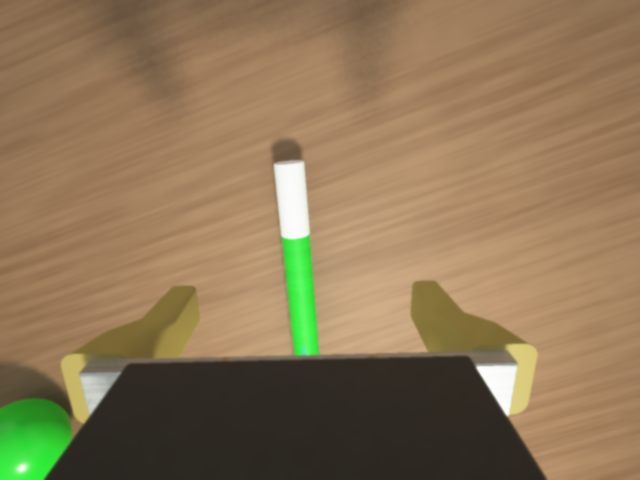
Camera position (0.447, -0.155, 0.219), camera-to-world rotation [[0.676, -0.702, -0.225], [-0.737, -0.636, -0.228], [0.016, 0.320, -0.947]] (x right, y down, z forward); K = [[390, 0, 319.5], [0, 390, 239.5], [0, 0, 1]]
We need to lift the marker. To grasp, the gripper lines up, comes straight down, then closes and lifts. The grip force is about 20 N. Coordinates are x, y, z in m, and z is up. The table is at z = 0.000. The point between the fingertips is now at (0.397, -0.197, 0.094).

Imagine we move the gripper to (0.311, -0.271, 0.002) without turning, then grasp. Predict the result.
The fingers miss it, and close on air.

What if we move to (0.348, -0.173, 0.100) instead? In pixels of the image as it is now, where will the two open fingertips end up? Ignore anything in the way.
(56, 365) and (270, 360)

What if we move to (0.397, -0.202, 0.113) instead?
(194, 345) and (437, 339)

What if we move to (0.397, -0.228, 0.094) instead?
(265, 354) and (467, 349)

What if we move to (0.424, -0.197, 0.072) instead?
(255, 232) and (448, 228)
